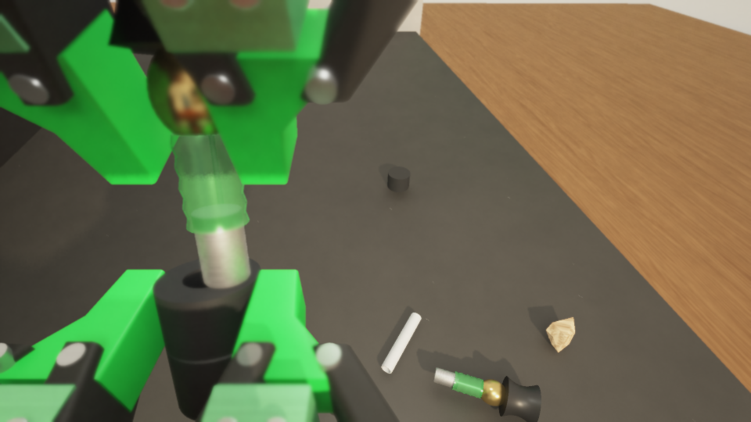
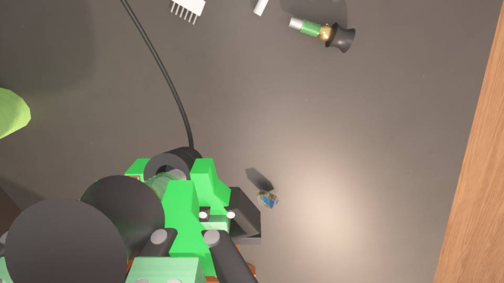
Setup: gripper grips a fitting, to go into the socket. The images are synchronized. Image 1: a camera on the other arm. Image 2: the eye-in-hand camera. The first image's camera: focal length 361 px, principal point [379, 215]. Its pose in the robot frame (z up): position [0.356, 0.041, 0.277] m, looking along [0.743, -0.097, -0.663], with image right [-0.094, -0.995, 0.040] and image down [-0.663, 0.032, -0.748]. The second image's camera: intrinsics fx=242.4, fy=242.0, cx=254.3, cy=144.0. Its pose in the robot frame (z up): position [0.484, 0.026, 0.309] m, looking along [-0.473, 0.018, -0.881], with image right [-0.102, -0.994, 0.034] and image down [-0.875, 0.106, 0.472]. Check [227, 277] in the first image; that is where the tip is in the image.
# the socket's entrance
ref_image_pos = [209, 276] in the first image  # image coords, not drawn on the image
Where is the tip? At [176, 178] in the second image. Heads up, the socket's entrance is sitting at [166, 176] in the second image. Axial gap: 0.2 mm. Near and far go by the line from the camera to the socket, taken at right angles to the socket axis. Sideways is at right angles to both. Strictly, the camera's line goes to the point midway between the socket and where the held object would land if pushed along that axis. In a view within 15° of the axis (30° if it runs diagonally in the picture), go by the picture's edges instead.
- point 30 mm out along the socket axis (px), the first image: [188, 153]
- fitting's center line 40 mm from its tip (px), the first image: [199, 104]
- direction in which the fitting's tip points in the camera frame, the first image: [0.01, 0.94, 0.33]
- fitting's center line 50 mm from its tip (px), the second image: [121, 218]
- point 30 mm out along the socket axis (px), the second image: [137, 193]
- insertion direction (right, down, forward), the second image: [0.01, -0.09, 1.00]
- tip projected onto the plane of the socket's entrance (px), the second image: [176, 178]
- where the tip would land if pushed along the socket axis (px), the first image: [227, 278]
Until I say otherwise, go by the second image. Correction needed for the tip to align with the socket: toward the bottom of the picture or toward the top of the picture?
up
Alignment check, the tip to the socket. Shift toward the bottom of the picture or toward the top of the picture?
up
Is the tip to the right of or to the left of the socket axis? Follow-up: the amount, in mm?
right, 5.1 mm
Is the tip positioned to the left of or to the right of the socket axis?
right
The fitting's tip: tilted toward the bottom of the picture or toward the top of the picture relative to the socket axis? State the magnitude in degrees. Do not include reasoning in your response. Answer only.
up, 1°
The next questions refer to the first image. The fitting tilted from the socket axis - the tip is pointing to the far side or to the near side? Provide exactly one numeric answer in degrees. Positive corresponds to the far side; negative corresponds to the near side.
0
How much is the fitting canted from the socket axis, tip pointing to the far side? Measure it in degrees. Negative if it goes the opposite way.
0
